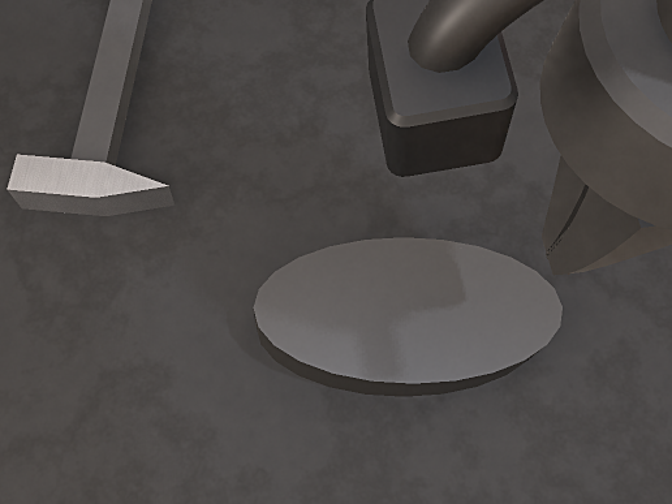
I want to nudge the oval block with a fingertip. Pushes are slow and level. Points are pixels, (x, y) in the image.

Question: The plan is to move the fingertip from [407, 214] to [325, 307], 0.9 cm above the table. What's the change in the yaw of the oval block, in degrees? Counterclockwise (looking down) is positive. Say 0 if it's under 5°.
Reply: 33
